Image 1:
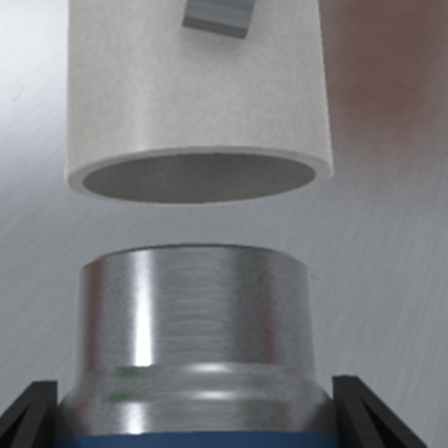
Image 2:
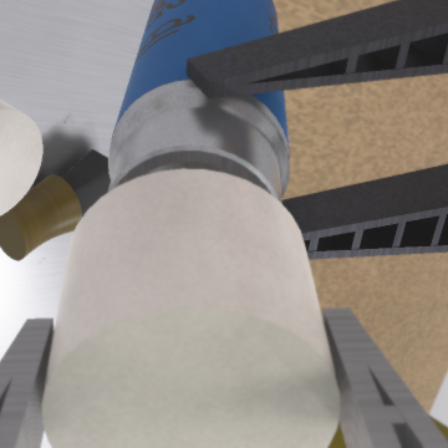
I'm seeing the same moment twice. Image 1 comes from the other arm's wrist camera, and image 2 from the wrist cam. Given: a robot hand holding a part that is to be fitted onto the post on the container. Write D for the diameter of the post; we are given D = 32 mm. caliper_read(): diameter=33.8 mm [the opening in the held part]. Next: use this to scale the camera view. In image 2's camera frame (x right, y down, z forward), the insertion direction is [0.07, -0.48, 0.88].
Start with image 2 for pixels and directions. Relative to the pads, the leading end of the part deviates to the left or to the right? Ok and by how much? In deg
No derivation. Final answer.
0 degrees
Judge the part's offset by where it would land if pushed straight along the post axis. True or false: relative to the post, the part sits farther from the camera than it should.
False
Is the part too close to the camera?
Yes.
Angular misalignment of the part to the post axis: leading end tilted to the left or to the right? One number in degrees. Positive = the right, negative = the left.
-5
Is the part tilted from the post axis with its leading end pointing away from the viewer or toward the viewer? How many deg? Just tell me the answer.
toward, 1 degree
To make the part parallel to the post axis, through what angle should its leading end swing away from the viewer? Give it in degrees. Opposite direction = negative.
+1
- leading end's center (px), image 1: (199, 181)
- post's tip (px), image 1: (193, 270)
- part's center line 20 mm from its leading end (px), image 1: (194, 52)
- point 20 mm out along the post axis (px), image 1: (190, 134)
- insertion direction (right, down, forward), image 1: [0.02, 0.89, -0.45]
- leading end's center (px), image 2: (186, 266)
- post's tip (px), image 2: (192, 224)
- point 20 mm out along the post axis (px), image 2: (184, 302)
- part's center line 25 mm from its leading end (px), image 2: (190, 391)
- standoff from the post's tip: 12.9 mm
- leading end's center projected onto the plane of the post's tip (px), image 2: (191, 219)
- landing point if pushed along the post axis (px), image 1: (201, 270)
